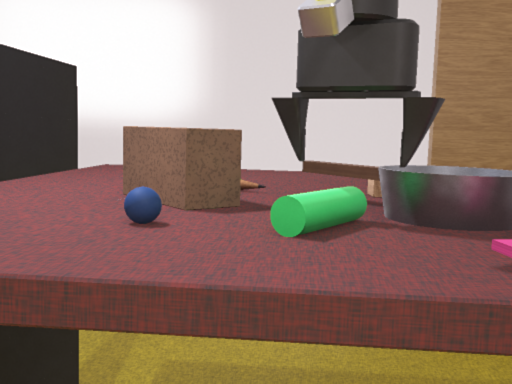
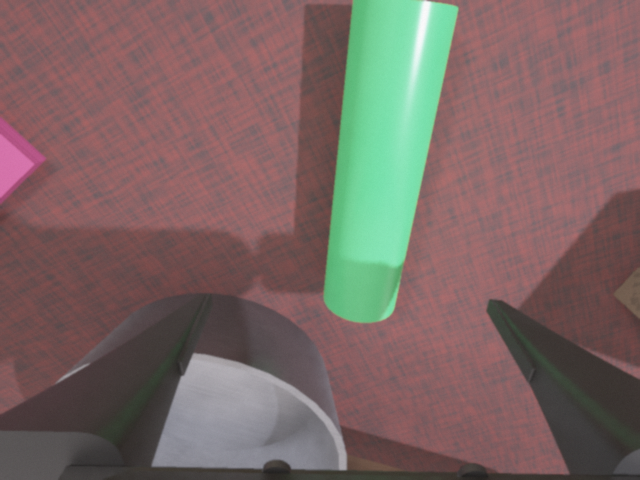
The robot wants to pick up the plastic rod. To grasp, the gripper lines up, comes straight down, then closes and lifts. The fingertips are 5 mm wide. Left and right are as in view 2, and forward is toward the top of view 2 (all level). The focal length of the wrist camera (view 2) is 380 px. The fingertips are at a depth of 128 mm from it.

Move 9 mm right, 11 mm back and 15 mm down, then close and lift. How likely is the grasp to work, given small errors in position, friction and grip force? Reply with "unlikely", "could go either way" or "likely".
unlikely

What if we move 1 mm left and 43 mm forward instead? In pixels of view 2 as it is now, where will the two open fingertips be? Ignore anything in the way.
(186, 179) and (513, 185)

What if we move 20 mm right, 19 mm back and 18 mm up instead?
(269, 381) and (560, 386)

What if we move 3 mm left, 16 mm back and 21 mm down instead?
(222, 298) and (452, 303)

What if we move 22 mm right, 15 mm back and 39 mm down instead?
(287, 272) and (495, 276)
